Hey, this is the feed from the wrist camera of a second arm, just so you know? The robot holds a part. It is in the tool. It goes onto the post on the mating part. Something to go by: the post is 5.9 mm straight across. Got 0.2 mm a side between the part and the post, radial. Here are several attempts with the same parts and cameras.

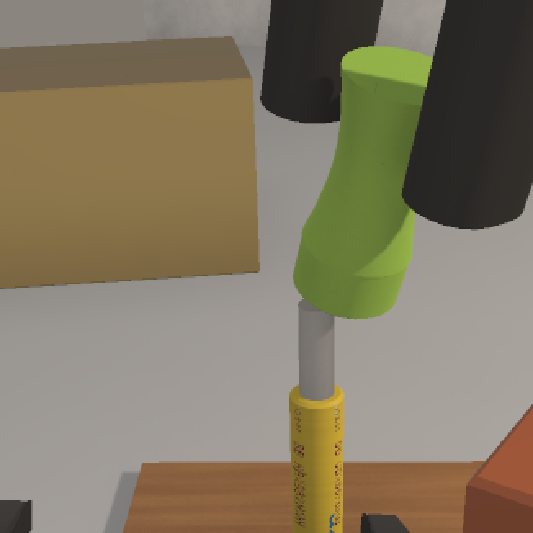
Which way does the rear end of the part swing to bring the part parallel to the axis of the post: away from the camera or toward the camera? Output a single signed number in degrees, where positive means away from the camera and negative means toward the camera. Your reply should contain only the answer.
15

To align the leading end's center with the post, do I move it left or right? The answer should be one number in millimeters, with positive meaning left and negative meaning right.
4.5

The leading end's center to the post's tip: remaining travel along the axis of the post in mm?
4.4 mm

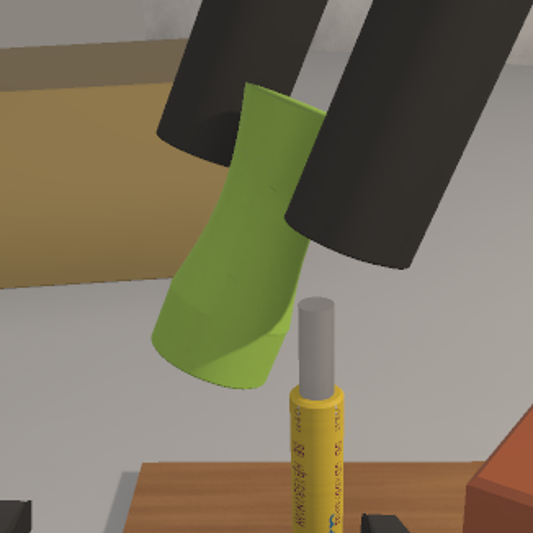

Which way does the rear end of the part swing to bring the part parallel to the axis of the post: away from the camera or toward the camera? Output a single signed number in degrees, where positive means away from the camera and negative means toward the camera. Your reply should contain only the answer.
-7

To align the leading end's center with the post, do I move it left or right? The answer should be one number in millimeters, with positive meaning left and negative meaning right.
-16.1

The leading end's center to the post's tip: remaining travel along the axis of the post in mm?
3.5 mm

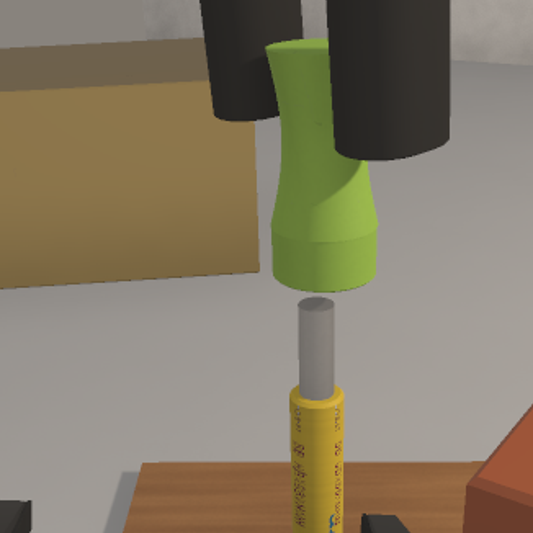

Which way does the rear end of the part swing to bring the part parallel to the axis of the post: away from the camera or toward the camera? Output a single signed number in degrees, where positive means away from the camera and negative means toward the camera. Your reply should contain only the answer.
0

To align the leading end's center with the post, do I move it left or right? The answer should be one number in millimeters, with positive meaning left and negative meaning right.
1.3

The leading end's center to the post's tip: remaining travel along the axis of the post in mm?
4.7 mm

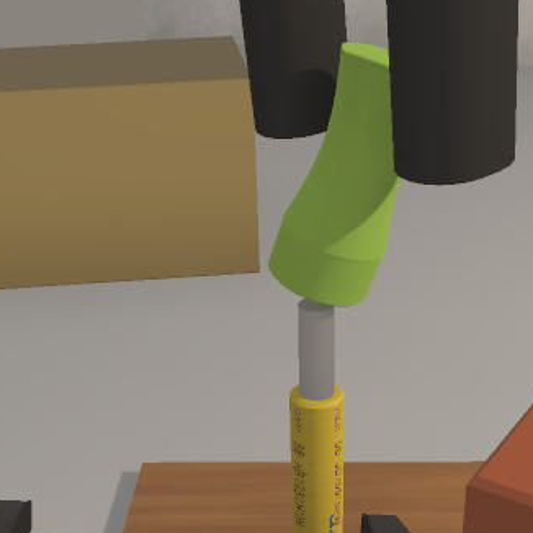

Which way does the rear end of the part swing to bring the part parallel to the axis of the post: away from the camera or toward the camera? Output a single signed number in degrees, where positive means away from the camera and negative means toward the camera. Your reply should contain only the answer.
4

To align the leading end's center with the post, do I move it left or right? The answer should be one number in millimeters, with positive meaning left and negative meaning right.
0.2

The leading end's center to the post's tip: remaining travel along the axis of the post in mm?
4.4 mm

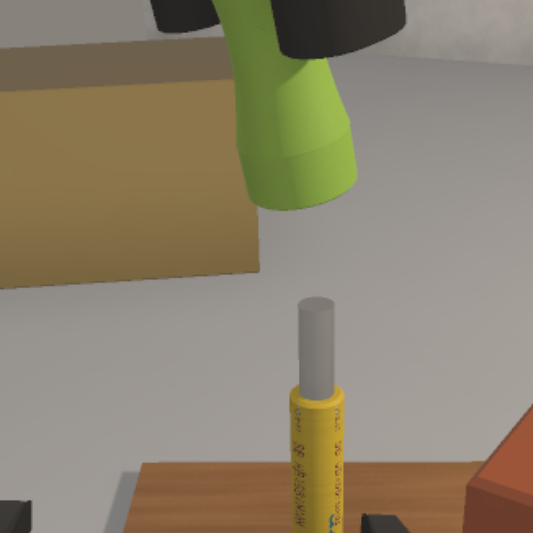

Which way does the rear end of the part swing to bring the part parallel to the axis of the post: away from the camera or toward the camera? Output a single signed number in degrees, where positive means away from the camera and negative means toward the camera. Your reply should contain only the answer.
8

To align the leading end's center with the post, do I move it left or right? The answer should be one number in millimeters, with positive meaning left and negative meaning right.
-2.0

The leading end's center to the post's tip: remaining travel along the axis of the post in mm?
20.4 mm

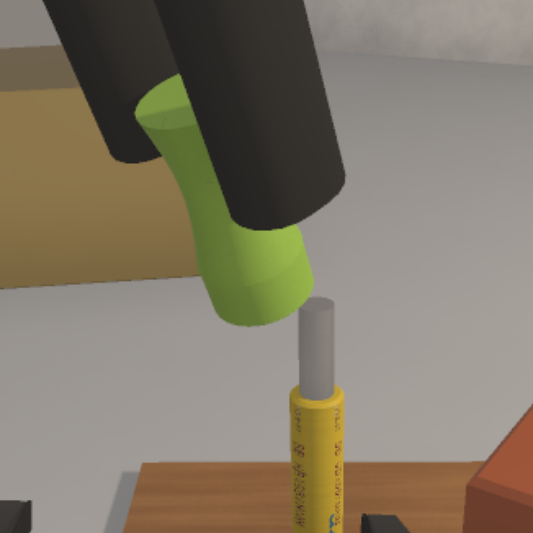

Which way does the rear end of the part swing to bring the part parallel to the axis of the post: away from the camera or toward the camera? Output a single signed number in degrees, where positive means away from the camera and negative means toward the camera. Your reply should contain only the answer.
16

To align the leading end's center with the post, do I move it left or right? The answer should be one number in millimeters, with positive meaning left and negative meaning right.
-8.4

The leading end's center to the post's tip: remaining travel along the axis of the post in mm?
3.0 mm

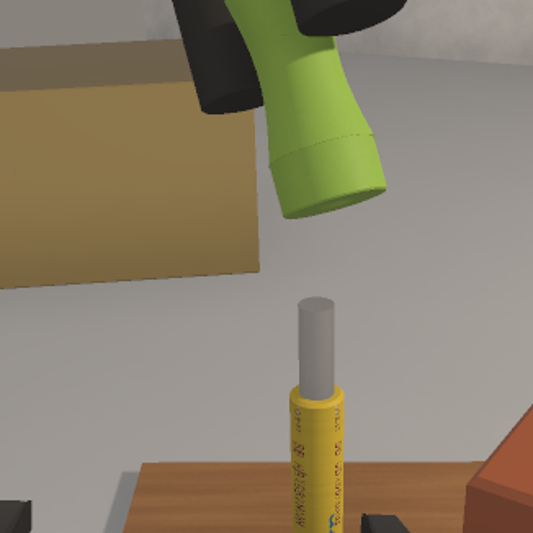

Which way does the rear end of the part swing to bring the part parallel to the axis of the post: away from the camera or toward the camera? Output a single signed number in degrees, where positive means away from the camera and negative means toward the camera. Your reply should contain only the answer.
-25

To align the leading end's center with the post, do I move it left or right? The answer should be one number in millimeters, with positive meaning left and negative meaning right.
3.0

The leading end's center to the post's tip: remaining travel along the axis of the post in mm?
16.3 mm

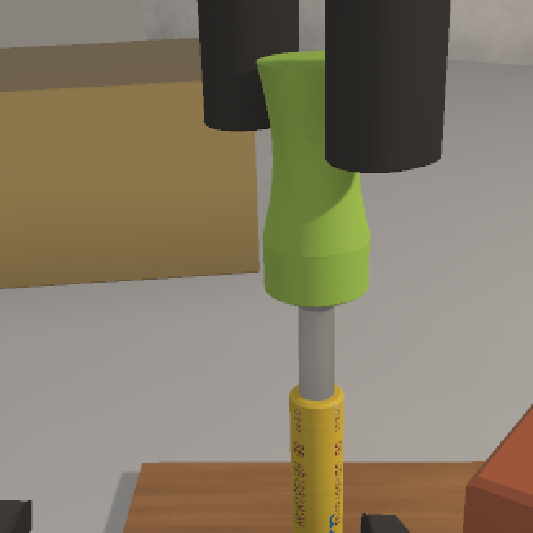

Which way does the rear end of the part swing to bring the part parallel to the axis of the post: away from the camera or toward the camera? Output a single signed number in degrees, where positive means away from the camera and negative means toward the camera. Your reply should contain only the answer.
0

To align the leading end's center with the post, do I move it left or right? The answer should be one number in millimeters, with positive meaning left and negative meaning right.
0.0

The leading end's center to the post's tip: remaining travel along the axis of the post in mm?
3.1 mm
